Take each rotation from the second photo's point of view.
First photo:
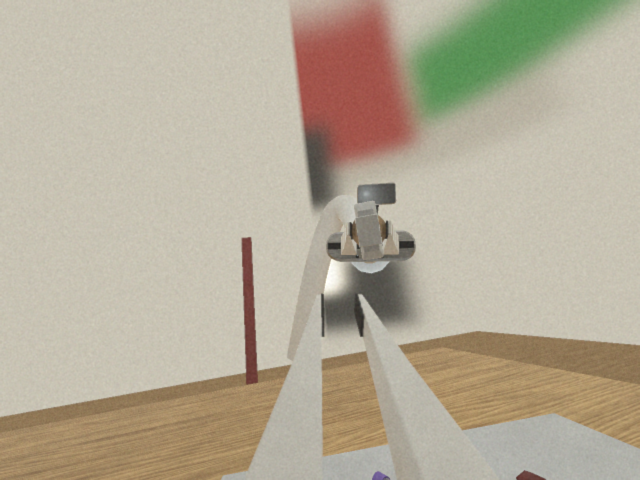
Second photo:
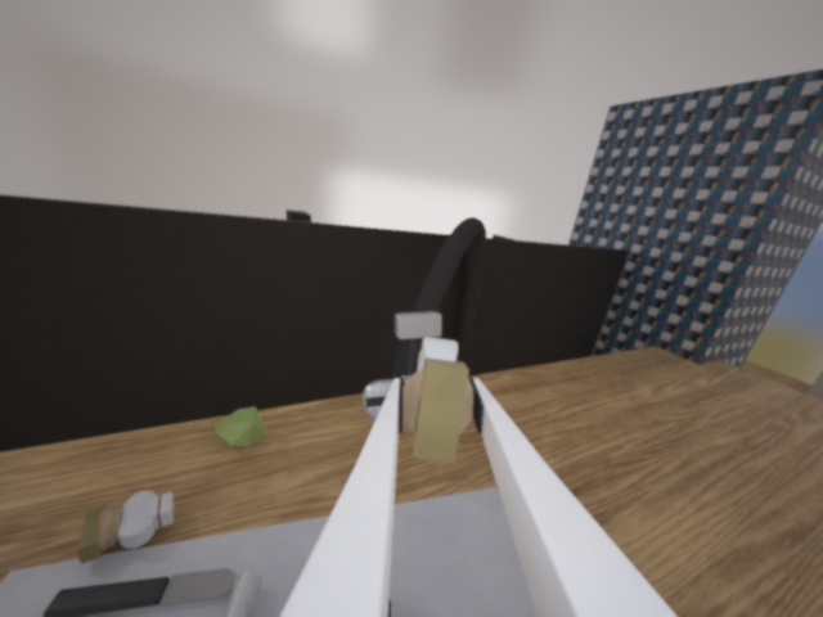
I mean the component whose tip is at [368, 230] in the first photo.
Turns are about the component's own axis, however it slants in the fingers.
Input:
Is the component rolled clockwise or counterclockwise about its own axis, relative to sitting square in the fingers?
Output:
clockwise
